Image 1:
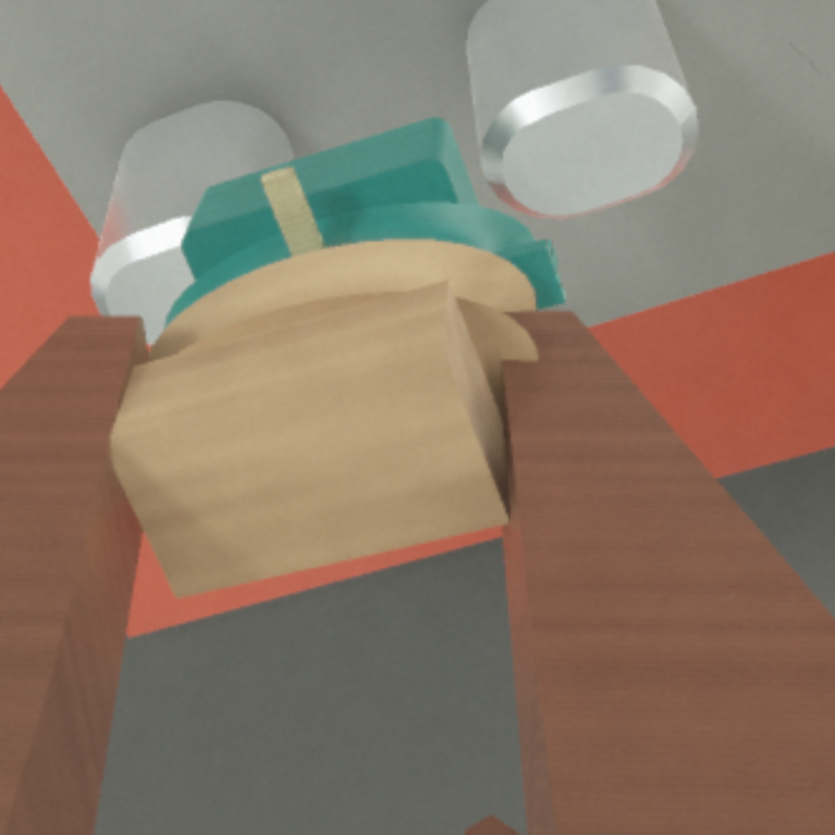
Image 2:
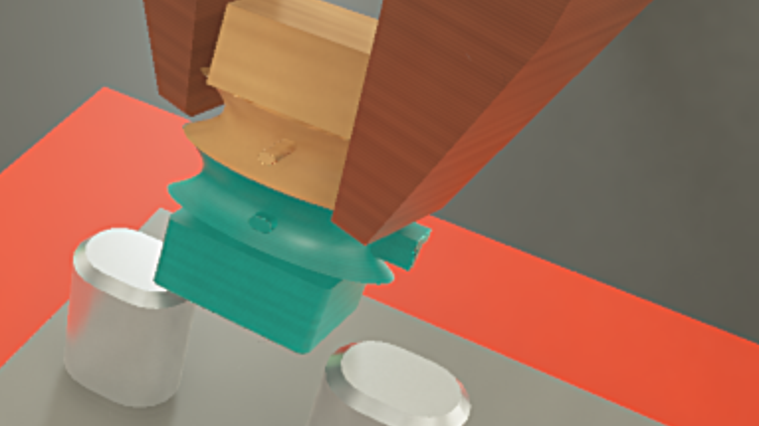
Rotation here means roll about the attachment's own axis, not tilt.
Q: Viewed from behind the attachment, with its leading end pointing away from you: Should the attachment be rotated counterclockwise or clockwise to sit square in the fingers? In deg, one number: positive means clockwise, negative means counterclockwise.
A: 18

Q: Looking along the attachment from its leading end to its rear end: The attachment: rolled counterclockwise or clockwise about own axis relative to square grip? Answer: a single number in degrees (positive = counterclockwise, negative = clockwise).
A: -18

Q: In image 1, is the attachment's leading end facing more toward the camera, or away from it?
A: away
